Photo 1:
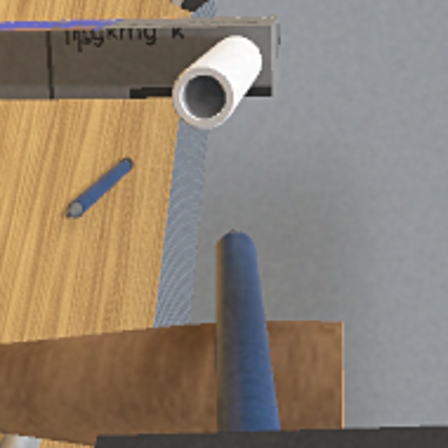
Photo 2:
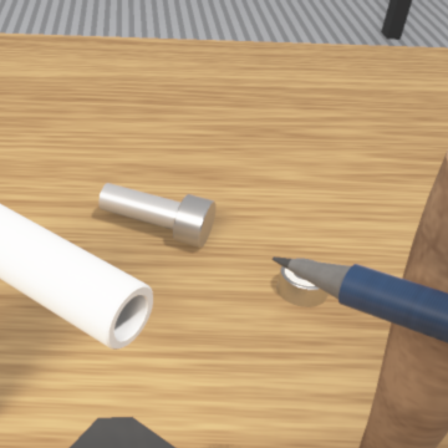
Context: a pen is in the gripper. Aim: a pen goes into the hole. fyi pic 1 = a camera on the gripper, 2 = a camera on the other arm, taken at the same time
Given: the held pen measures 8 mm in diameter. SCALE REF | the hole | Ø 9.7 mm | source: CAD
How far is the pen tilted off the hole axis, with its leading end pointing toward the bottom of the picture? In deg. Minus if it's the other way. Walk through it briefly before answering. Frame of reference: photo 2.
Leading end at (273, 258)
20 mm back along its center line: (371, 291)
If it were straight, that would be at (368, 302)
The difference has a component of 10.5 px toward the top of the picture
At about 5.57 px/mm, that's 10.5 / 5.57 = 1.9 mm
Its back end leans asin(1.9 / 20) = 5° that way, so its leading end points toward the bottom of the picture
Final answer: +5

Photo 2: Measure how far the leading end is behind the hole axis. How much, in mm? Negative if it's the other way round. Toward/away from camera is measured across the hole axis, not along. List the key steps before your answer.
Leading end at (273, 258), hole at (131, 318)
Gap along the axis ≈ 14.1 mm
Pushed straight in, it lands at (214, 230)
Its miss has a component of 32.0 px away from the viewer
Scale that way ≈ 2.19 px/mm
Offset = 32.0 / 2.19 = 14.6 mm
Final answer: +14.6

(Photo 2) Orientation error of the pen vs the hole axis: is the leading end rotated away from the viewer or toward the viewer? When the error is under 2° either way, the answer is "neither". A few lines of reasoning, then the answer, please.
Leading end at (273, 258)
20 mm back along its center line: (371, 291)
If it were straight, that would be at (368, 302)
The difference has a component of 2.0 px toward the viewer
At about 1.24 px/mm, that's 2.0 / 1.24 = 1.6 mm
Its back end leans asin(1.6 / 20) = 5° that way, so its leading end points away from the viewer
Final answer: Away
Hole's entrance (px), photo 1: (203, 97)
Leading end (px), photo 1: (234, 230)
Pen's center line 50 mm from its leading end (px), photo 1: (239, 308)
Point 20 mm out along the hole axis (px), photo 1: (190, 111)
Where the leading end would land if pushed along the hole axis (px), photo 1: (240, 214)
